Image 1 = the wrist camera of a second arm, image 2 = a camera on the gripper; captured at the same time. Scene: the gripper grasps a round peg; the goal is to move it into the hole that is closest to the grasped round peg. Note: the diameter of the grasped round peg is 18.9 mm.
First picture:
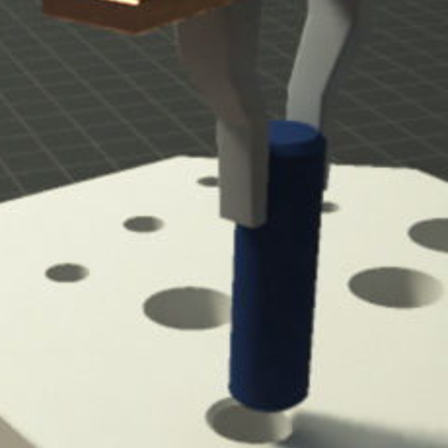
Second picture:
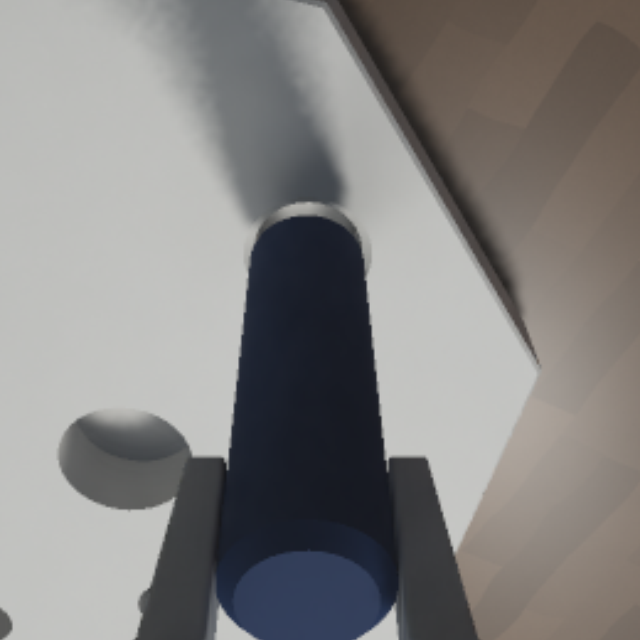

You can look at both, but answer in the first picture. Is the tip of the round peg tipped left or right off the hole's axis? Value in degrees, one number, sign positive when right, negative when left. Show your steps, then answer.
Tip at [268, 396]
50 mm back along its center line: [278, 201]
If it were straight, that would be at [279, 201]
The difference has a component of 0.8 px left
At about 4.63 px/mm, that's 0.8 / 4.63 = 0.2 mm
Its back end leans asin(0.2 / 50) = 0° that way
Answer: 0

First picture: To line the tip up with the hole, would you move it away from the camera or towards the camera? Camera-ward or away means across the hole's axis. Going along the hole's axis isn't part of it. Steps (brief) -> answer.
The first picture: tip at [268, 396], hole at [252, 418]
The second picture: tip at [306, 258], hole at [307, 255]
Let g be the gap along the axis, d the offset away from the first picture's camera, and s the offset to the right in the first picture
s ≈ 3.4 mm
In the first picture it looks 5.5 mm out along the axis: 0.85 g + 0.53 d = 5.5
In the second picture it looks -0.2 mm across the axis (right is positive): -0.82 d - 0.57 s = -0.2
Solving: g = 7.8 mm, d = -2.1 mm
Answer: Away
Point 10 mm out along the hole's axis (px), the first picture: [254, 383]
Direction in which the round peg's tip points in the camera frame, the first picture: [0.04, 0.87, 0.50]
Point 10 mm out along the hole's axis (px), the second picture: [307, 286]
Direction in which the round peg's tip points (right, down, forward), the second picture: [0.00, -0.44, 0.90]
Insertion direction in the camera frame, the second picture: [0.01, -0.44, 0.90]
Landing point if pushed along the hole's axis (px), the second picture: [307, 235]
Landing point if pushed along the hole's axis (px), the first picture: [266, 424]
